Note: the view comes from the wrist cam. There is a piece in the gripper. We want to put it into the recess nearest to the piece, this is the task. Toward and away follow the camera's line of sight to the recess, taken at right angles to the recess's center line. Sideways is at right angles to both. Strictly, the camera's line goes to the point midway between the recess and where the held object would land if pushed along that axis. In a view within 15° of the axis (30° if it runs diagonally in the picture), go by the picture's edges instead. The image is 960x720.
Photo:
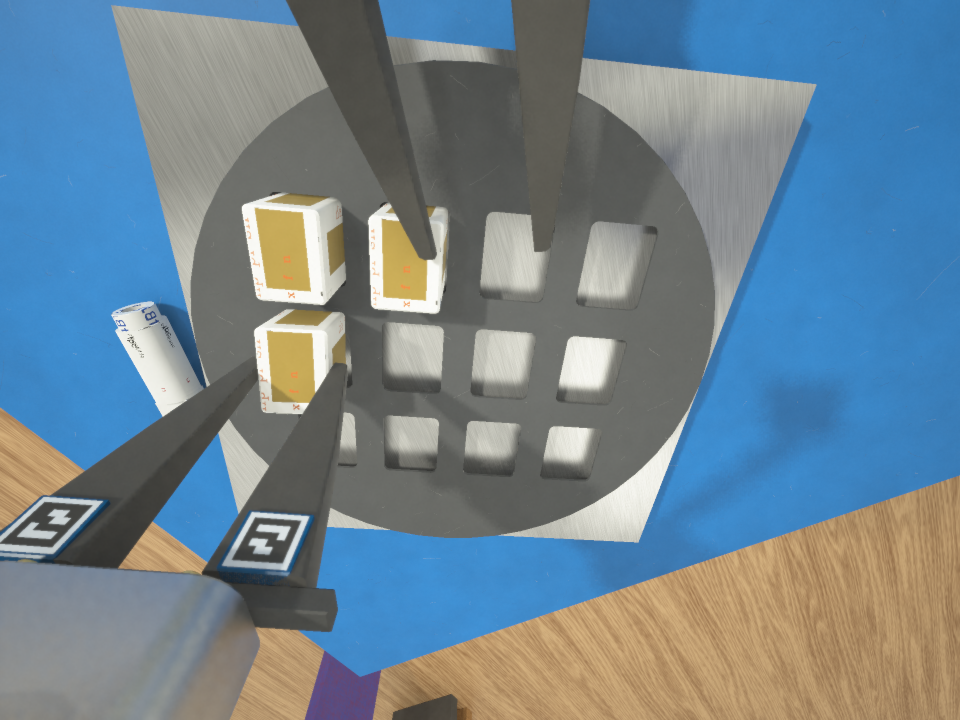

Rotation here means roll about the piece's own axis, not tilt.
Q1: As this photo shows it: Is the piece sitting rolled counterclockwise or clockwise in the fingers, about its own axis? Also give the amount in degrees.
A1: 1° counterclockwise
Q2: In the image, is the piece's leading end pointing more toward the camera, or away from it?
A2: Away
